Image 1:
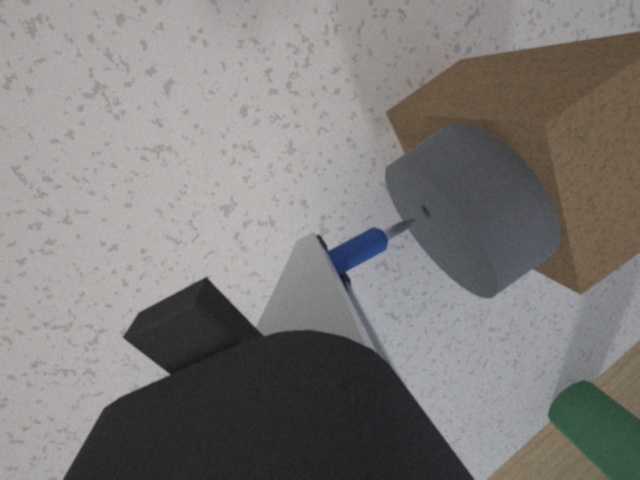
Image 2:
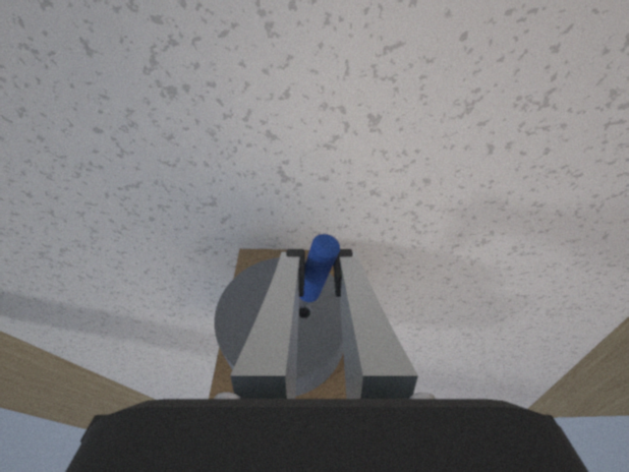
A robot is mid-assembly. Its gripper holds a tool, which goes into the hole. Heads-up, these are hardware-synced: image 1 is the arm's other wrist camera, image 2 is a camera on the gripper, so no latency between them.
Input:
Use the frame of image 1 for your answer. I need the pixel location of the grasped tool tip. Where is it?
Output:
(416, 219)
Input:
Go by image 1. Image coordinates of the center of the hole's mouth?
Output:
(424, 211)
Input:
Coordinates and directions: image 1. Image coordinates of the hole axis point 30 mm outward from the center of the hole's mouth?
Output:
(361, 255)
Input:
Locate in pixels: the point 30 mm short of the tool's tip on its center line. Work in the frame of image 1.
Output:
(349, 254)
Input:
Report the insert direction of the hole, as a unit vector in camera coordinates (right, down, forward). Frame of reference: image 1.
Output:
[0.82, -0.58, 0.02]
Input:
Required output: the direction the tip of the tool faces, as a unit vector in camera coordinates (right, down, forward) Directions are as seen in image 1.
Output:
[0.88, -0.46, 0.15]
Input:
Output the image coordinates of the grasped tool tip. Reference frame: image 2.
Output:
(302, 307)
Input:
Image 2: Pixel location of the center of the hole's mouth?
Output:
(304, 311)
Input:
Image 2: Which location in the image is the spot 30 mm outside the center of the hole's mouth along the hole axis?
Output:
(302, 277)
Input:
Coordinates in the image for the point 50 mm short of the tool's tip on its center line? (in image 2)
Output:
(324, 249)
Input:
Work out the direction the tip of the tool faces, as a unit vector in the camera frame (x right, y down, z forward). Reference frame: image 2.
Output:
[-0.18, 0.58, 0.79]
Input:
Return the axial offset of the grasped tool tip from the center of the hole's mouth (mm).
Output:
4 mm
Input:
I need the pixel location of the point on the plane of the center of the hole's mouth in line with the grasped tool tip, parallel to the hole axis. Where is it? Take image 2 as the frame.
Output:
(302, 311)
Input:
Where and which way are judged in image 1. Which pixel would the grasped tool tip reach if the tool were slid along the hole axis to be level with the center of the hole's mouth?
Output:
(425, 212)
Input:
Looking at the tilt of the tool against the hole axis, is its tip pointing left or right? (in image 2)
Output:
left
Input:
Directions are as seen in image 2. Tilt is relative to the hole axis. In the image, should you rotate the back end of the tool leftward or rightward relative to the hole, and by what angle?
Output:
Leftward, 10°
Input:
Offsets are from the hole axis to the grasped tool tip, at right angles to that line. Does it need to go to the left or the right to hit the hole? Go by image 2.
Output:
right
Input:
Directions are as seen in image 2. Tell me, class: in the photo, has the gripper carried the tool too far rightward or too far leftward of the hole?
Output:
It has carried it too far leftward.
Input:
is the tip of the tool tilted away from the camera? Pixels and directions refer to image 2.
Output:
yes
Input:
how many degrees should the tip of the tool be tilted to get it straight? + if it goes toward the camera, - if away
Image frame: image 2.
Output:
+4°
